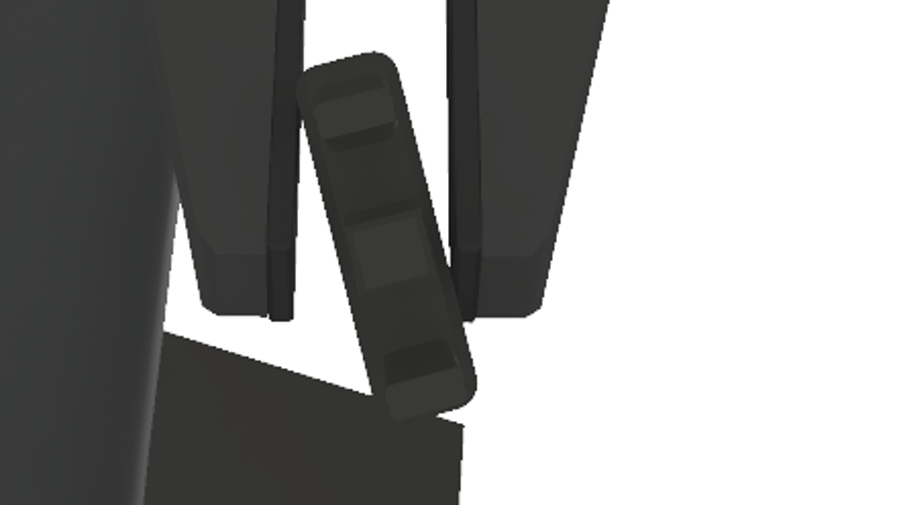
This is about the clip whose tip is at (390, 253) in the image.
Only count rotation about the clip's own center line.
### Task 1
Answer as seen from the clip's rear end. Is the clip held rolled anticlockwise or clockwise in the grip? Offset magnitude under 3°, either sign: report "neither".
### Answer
clockwise

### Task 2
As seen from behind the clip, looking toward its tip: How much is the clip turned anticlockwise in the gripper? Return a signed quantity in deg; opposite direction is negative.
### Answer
-15
